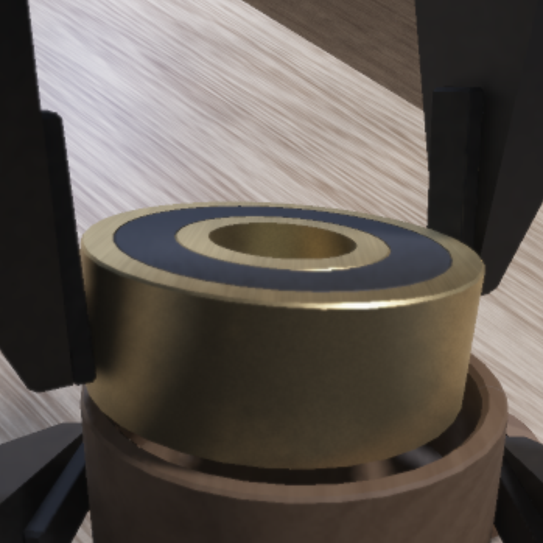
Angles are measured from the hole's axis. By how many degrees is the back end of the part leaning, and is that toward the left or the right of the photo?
3°, toward the right.
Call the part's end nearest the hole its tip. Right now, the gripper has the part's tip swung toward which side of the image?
Left
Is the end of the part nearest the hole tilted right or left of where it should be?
left
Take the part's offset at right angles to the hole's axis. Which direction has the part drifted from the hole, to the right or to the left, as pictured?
It has drifted to the left.
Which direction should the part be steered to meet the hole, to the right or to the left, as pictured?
It should be steered to the right.
